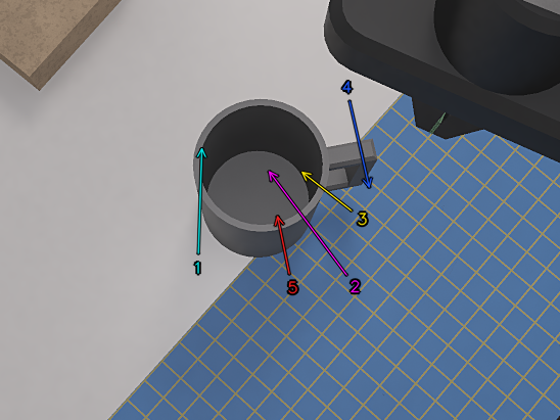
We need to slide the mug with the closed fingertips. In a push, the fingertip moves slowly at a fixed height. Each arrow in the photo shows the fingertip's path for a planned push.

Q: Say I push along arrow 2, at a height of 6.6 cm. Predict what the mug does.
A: It slides along with almost no turn.

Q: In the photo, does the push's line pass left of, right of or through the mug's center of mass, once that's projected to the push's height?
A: Through it

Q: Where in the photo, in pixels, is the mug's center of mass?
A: (269, 185)

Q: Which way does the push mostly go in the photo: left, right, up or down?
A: up

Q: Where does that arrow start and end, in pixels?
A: From (346, 275) to (269, 171)
